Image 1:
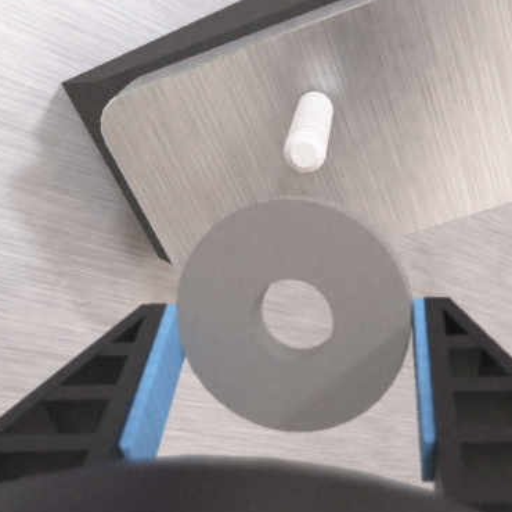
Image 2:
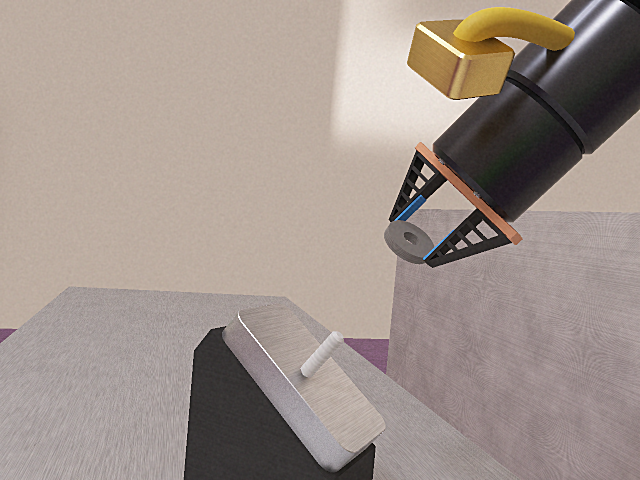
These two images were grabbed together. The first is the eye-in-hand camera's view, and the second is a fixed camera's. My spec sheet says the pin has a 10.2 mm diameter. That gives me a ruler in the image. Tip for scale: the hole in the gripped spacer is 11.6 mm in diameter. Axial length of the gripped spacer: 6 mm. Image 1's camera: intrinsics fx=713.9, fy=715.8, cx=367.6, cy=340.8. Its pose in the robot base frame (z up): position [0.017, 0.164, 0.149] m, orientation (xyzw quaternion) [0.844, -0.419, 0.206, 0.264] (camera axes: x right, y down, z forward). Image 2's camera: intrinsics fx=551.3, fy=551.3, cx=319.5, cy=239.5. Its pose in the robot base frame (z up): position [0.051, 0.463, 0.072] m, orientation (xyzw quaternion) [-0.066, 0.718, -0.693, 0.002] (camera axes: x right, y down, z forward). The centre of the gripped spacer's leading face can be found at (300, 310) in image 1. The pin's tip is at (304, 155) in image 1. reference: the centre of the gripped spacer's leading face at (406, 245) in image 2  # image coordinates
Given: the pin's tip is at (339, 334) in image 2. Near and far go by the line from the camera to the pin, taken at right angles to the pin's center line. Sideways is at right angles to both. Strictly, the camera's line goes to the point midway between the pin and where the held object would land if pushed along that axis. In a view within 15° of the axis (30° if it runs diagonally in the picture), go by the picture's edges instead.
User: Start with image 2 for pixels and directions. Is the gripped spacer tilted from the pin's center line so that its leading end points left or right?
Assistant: right

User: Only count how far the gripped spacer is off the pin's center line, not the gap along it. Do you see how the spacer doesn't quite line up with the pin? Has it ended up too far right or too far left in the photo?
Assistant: It's ended up too far left.

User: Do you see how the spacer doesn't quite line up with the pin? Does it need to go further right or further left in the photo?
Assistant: It needs to go further right.

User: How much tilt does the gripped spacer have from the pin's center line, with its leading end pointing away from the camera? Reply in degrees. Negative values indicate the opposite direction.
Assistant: 18

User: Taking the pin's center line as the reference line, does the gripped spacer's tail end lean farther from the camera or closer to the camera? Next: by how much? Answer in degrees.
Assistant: closer, 18°
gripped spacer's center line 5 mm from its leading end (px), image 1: (293, 318)
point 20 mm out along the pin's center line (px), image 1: (296, 185)
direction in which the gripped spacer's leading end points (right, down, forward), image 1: [0.11, -0.26, 0.96]
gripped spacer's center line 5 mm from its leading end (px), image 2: (410, 239)
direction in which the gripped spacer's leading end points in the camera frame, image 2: [-0.41, 0.70, 0.59]
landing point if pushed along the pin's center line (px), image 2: (333, 327)
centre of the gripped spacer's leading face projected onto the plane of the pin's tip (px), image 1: (328, 142)
